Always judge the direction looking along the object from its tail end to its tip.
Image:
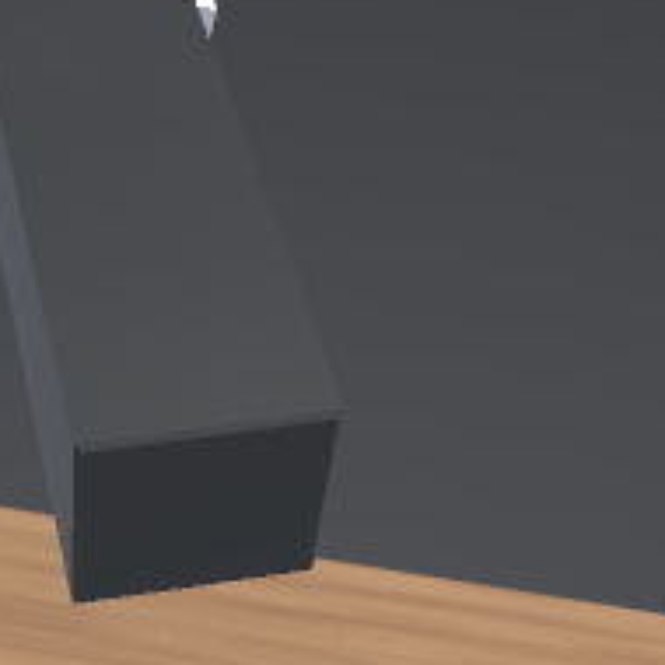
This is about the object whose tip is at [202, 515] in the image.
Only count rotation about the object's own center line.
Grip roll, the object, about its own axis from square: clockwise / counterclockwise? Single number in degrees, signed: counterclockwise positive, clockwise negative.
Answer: -8
